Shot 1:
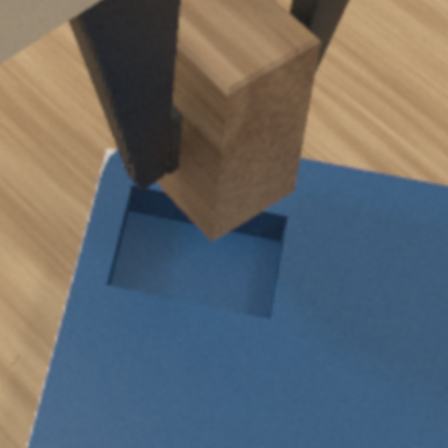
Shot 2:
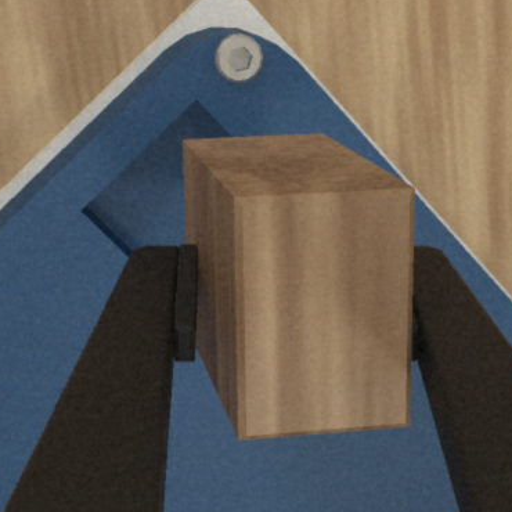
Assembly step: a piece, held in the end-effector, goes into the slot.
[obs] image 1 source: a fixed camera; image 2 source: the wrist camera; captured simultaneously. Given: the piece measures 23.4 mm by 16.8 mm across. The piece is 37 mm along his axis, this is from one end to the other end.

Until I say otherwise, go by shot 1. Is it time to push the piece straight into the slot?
No. Tilt the piece's tail end 2° right, pivoting on its leading end. Turn it 42° counterclockwise, as seen from its tail end. Shift the piece 4.5 mm closer to the camera. Then guide it straight in.
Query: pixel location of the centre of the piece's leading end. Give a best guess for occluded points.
(207, 171)
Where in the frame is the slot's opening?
(198, 250)
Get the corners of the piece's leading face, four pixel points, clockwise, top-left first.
(128, 149), (202, 107), (288, 192), (212, 239)
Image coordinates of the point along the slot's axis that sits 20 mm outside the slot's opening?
(210, 181)
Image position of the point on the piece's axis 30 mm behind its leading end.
(219, 47)
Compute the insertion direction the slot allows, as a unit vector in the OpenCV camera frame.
[0.00, 0.59, 0.81]
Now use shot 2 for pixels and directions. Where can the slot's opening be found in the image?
(209, 227)
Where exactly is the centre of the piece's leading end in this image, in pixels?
(253, 231)
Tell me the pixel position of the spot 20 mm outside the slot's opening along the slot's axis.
(237, 269)
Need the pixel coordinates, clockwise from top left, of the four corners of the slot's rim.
(80, 210), (196, 99), (331, 242), (221, 347)
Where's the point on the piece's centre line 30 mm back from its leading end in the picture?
(310, 298)
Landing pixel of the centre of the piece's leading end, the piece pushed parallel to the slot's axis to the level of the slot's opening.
(228, 199)
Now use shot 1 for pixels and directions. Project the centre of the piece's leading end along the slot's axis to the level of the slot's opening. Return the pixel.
(198, 227)
